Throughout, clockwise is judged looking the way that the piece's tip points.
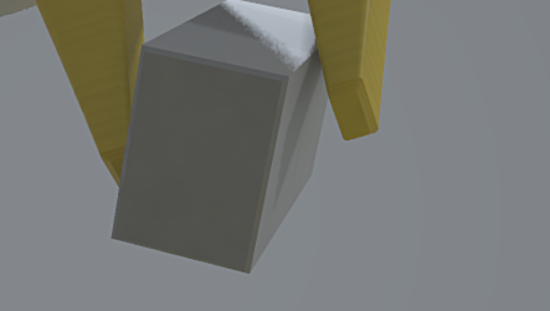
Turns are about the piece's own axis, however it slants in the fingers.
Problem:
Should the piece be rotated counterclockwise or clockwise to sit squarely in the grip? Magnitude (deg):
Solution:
28.0° clockwise

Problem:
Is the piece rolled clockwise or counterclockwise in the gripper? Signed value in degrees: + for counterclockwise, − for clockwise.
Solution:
28.0
